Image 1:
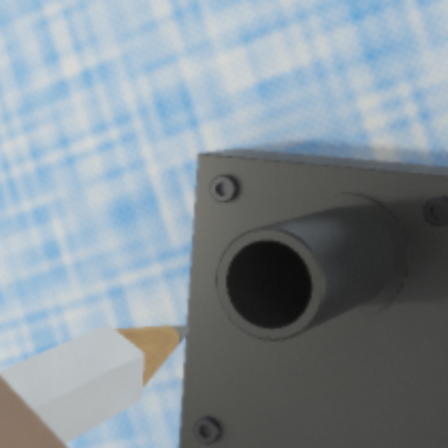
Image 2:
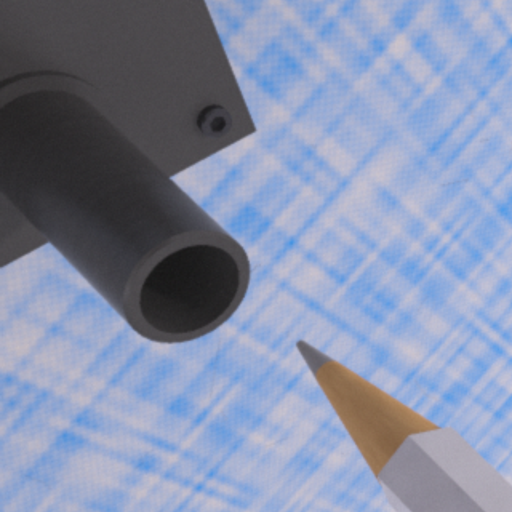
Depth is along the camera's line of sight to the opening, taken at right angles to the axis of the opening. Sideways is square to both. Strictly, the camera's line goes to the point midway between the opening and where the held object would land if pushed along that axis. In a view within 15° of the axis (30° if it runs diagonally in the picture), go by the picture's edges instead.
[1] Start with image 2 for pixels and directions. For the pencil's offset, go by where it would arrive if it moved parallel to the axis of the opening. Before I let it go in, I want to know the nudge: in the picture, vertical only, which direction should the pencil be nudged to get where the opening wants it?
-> Down
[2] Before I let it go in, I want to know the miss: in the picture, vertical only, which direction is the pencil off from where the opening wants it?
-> Up
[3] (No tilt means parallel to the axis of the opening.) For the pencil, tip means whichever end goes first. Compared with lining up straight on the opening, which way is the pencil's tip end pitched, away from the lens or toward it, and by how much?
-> Away from the lens, 2°
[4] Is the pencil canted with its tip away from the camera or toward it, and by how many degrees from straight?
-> Tip away from the camera, 2°
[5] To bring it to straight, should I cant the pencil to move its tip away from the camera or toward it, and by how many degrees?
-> Tip toward the camera, 2°
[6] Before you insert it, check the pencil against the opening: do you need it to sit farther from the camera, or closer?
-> Farther
